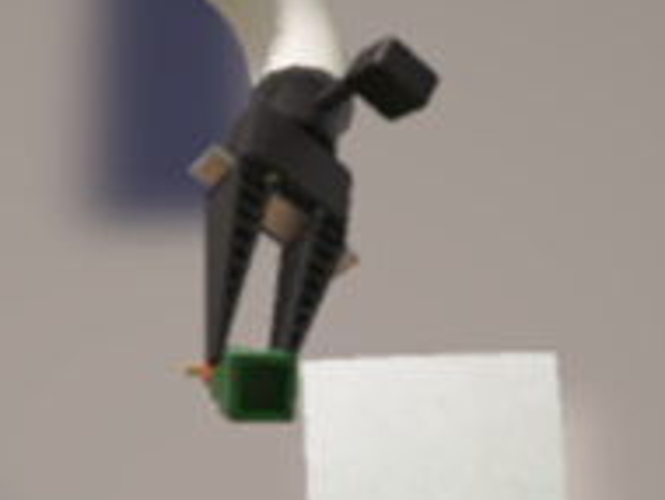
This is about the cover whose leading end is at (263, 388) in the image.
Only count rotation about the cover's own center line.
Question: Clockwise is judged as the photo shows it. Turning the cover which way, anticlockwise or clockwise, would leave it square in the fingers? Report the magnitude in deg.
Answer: clockwise, 32°
